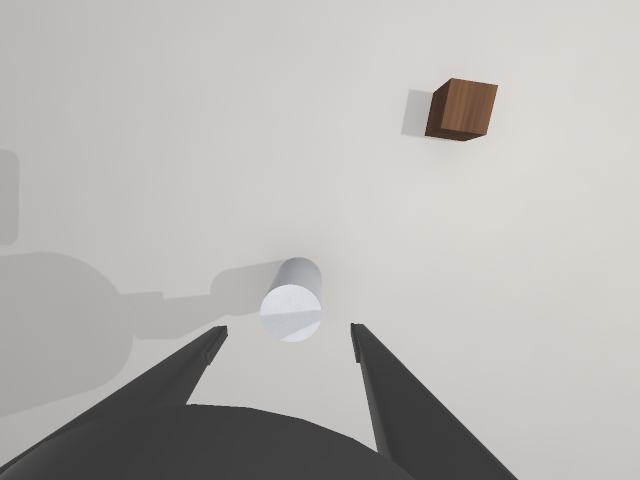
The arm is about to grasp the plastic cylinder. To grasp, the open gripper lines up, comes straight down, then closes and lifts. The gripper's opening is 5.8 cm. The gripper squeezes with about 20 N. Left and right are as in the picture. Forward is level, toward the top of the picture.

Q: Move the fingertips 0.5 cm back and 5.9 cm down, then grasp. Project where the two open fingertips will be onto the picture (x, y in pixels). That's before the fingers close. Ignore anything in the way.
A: (256, 293) and (342, 291)

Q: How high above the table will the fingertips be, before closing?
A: 2.4 cm

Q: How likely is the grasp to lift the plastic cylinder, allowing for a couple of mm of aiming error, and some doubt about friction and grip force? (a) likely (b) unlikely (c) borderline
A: a

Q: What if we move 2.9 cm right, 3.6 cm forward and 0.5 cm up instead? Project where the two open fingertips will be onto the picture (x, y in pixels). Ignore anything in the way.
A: (285, 259) and (421, 256)

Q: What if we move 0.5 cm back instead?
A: (228, 340) and (350, 338)
